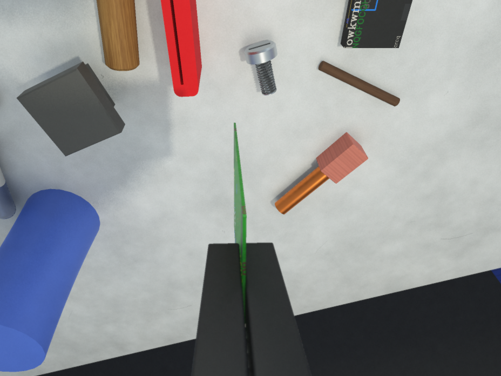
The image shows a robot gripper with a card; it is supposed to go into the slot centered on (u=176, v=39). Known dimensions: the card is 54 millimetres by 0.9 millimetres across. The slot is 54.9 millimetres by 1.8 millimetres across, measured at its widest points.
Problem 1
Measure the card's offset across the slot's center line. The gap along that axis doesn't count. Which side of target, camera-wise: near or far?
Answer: Far.
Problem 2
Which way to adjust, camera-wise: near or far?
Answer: Near.
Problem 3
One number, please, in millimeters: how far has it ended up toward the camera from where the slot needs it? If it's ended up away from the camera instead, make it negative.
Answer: -32.5 mm
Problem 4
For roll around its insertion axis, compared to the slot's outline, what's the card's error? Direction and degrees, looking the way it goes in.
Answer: Clockwise 2°
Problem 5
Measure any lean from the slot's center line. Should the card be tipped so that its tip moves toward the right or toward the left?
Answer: Its tip should move toward the left.
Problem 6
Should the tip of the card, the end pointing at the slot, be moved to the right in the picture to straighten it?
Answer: No
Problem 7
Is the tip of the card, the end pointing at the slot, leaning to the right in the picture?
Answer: Yes
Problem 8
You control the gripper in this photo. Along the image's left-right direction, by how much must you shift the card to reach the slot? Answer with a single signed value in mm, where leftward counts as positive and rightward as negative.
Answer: +39.3 mm
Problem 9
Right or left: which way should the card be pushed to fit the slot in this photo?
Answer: It should be pushed to the left.
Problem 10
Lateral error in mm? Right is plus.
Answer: 39.3 mm
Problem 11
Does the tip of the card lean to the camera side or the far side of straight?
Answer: It leans to the far side, by 12°.
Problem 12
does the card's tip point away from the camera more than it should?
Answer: yes
